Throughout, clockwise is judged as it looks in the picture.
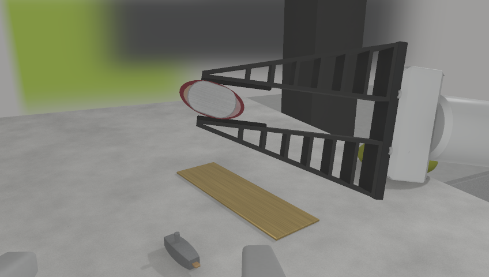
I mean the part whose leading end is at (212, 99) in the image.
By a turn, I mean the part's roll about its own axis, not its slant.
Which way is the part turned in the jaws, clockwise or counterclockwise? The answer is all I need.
clockwise
